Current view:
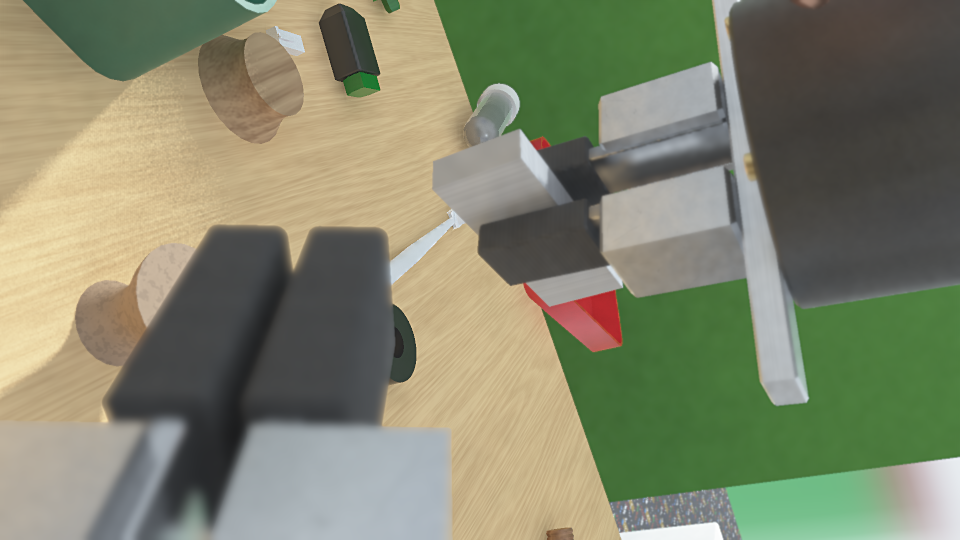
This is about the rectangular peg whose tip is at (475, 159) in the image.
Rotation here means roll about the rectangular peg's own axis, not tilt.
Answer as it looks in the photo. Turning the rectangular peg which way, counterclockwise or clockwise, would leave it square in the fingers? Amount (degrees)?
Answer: 4 degrees clockwise
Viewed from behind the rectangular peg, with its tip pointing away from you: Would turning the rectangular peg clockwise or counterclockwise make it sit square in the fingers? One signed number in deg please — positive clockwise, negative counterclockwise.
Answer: -4
